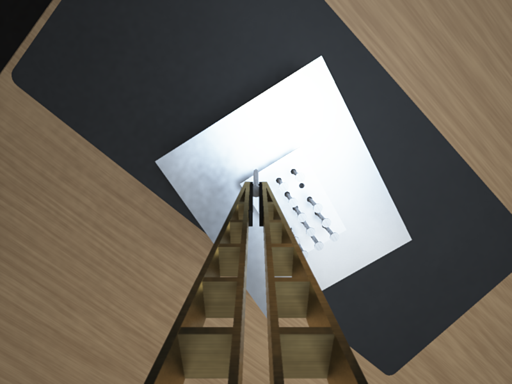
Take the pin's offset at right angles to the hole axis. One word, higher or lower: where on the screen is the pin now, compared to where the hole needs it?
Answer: higher
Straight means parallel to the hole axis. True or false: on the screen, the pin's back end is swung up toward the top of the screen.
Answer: False
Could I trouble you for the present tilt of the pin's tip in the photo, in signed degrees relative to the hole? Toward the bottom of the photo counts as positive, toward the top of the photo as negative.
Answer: -11°
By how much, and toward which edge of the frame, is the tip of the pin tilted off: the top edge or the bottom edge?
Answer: 11° toward the top edge
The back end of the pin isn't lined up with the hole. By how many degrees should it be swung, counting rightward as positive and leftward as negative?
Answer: +4°
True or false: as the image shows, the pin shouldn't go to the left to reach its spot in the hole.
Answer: True
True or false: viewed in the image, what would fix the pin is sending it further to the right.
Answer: True
